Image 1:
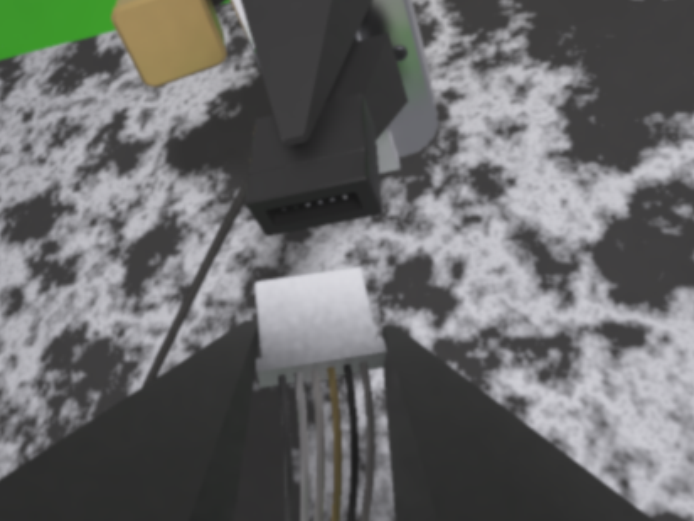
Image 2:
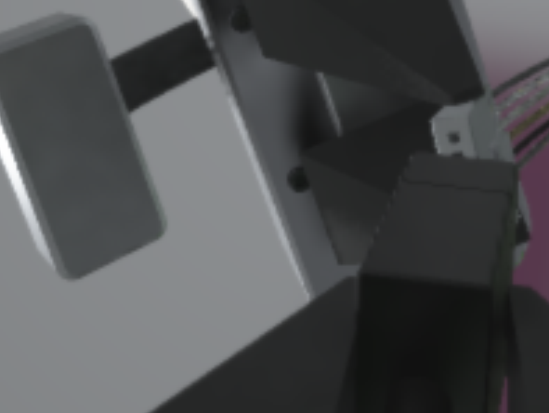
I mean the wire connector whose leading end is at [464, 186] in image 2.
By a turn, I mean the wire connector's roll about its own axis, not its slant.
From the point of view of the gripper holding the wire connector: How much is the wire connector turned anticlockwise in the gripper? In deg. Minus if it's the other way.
3

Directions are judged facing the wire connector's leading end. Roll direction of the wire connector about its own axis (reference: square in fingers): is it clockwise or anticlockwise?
clockwise

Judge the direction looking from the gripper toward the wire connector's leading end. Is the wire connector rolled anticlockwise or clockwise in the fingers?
anticlockwise

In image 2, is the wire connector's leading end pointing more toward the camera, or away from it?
toward
